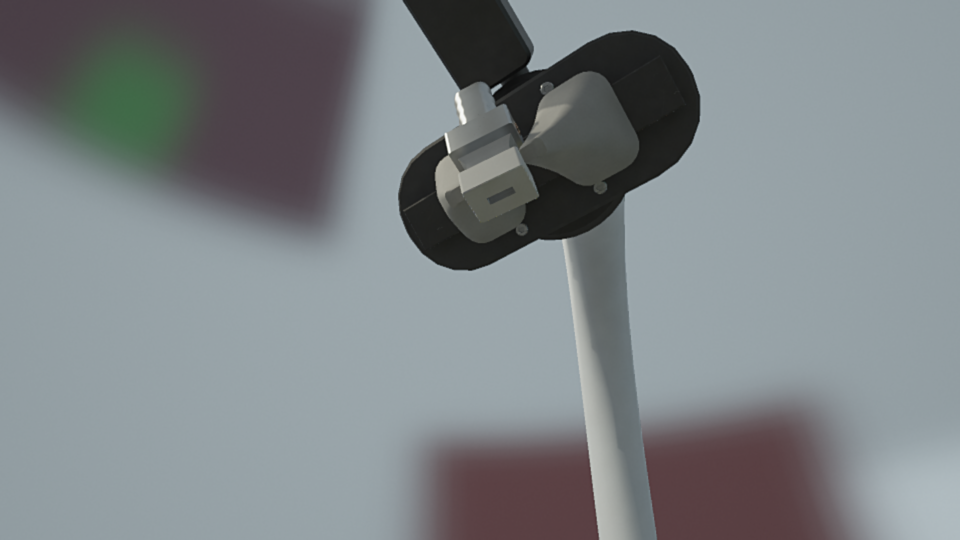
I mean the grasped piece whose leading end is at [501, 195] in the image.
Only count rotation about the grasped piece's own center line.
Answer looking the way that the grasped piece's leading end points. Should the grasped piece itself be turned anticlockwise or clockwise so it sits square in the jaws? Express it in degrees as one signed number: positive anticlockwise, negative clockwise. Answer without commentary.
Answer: -9
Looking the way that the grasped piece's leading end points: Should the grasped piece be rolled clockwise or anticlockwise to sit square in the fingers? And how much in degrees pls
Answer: 9 degrees clockwise
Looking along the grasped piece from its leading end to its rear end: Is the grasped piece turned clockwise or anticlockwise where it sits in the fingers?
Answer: Clockwise
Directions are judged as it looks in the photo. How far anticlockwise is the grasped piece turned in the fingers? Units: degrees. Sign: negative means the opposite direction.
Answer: -9
